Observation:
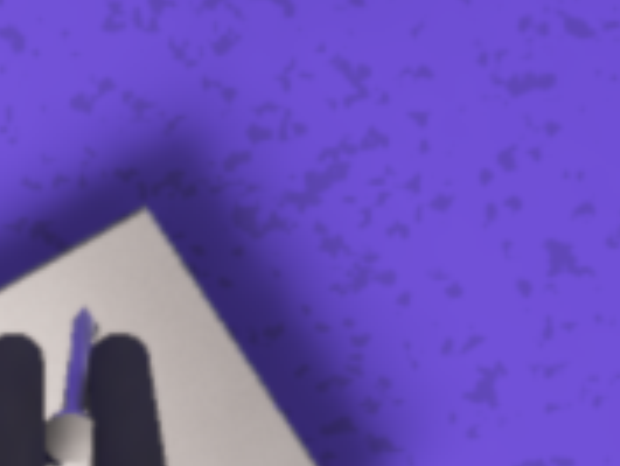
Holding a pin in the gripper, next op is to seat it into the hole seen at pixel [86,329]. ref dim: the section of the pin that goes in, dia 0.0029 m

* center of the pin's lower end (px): (85, 307)
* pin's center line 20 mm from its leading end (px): (76, 384)
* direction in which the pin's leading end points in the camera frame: [0.08, -0.37, 0.93]
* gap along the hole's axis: 23 mm
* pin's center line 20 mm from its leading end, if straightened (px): (83, 385)
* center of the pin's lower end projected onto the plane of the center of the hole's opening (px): (86, 237)

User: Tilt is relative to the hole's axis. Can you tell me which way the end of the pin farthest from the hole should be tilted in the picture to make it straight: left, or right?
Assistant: Right

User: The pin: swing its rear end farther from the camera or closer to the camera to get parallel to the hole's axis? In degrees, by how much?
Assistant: 0 degrees

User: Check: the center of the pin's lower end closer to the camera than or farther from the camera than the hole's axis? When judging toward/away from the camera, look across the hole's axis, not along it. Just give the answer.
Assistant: closer

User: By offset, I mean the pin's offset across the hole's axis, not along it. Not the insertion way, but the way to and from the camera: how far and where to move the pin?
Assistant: 15 mm farther from the camera
